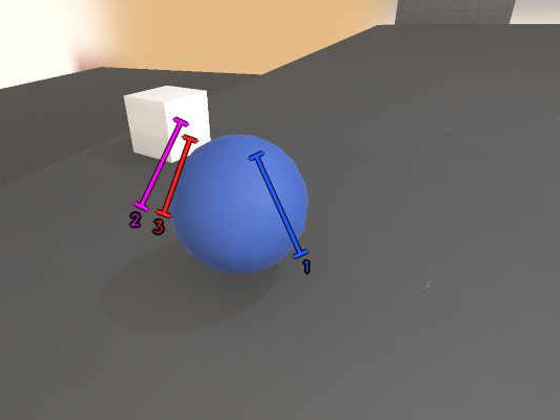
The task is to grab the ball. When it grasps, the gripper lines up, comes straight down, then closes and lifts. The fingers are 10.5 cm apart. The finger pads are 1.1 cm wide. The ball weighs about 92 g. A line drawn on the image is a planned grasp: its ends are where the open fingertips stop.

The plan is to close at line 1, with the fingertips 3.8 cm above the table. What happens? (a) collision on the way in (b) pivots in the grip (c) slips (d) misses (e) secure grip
e
